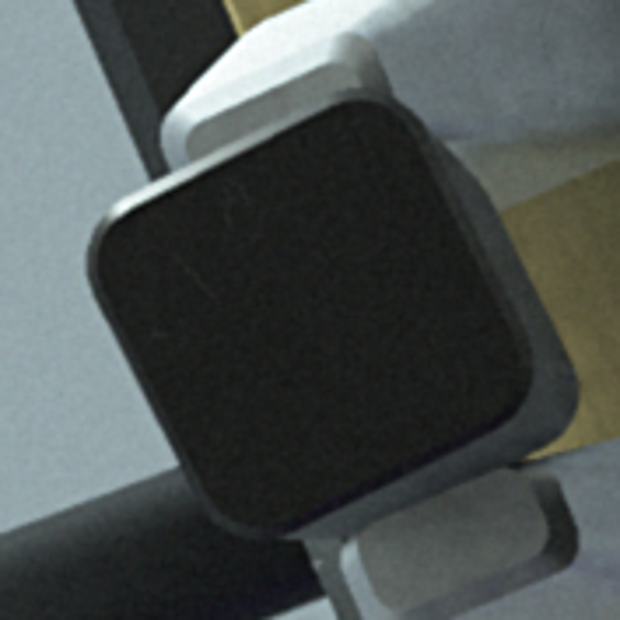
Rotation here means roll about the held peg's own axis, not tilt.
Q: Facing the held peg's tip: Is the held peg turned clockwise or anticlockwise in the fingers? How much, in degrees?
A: anticlockwise, 4°
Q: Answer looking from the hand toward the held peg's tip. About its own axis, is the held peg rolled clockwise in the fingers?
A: yes
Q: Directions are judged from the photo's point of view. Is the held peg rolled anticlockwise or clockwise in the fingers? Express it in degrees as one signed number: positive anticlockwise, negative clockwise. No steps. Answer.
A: 4
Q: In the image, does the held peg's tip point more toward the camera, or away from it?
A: toward
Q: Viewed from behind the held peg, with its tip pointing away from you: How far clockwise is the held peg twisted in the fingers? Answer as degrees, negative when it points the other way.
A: 4
